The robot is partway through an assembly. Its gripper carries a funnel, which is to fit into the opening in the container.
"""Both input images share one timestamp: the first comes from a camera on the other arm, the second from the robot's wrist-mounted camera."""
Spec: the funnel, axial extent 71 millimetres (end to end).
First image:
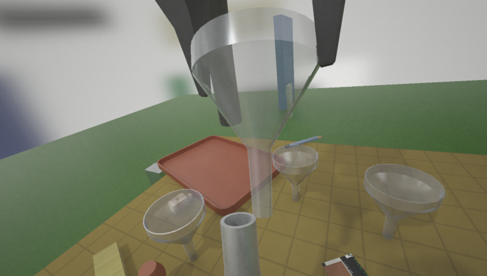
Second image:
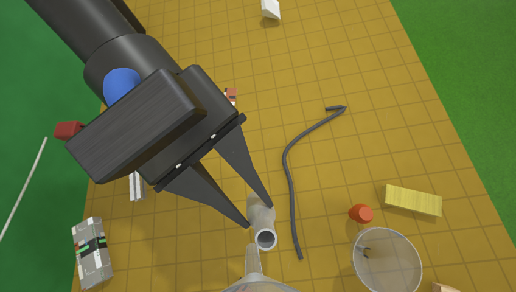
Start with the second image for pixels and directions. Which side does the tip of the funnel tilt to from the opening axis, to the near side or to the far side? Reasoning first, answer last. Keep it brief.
Tip at (252, 248)
30 mm back along its center line: (254, 283)
If it were straight, that would be at (253, 280)
The difference has a component of 3.5 px to the far side
At about 1.84 px/mm, that's 3.5 / 1.84 = 1.9 mm
Its back end leans asin(1.9 / 30) = 4° that way, so its tip points to the near side
So: Near side

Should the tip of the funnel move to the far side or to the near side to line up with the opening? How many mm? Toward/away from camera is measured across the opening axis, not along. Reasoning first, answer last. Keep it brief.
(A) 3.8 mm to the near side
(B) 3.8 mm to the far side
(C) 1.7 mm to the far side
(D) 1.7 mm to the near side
The second image: tip at (252, 248), opening at (266, 239)
The first image: tip at (262, 214), opening at (238, 219)
Let g be the gap along the axis, d the offset away from the second image's camera, and s the offset to the right in the second image
s ≈ -10.3 mm
In the second image it looks 3.7 mm out along the axis: 0.46 g + 0.88 d + 0.06 s = 3.7
In the first image it looks 0.9 mm out along the axis: 0.91 g + 0.34 d + 0.22 s = 0.9
Solving: g = 2.0 mm, d = 3.8 mm
So: A
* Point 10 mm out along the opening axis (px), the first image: (236, 196)
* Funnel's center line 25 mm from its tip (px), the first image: (259, 156)
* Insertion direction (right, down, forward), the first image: [0.08, 1.00, 0.01]
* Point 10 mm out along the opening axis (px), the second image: (267, 247)
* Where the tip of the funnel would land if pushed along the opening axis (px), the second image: (252, 247)
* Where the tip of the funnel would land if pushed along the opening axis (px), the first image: (263, 219)

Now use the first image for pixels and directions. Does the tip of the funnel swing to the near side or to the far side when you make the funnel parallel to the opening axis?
Far side

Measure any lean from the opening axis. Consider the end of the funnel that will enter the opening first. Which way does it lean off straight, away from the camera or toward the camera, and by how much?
Toward the camera, 3°

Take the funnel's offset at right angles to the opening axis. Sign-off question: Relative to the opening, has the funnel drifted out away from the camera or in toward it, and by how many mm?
In toward the camera, 1.7 mm

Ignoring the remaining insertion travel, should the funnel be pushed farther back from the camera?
Yes.
